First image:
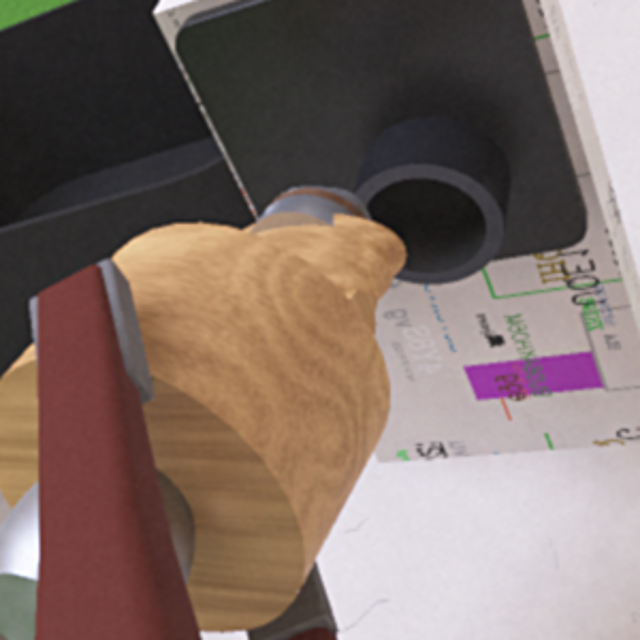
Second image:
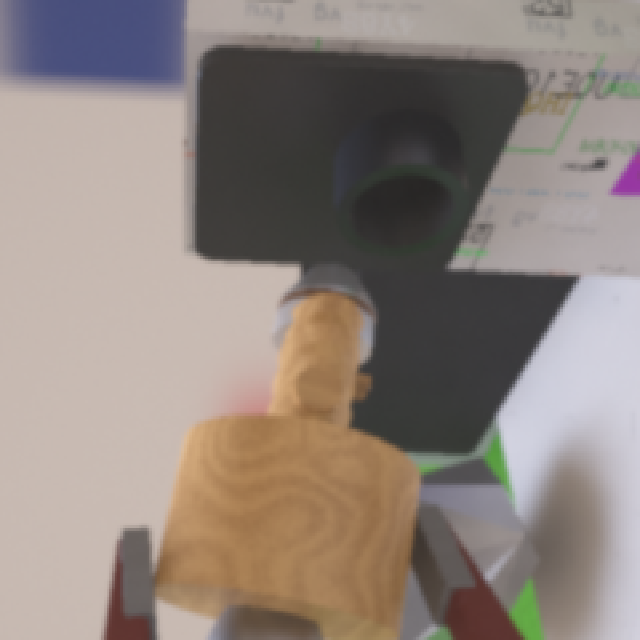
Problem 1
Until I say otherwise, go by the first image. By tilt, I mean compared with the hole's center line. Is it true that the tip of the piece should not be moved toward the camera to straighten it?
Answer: No
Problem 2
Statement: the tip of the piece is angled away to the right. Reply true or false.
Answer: true
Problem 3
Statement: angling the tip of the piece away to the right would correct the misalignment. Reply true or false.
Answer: false
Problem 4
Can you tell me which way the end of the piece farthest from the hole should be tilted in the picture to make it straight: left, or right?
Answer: Right
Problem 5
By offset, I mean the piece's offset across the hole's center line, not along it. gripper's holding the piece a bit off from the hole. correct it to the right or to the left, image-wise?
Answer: to the right
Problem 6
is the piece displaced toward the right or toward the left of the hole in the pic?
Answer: toward the left
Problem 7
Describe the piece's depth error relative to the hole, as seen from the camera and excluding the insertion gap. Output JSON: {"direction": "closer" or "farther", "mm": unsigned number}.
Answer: {"direction": "closer", "mm": 7.2}
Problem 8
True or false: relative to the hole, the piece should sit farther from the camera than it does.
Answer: True
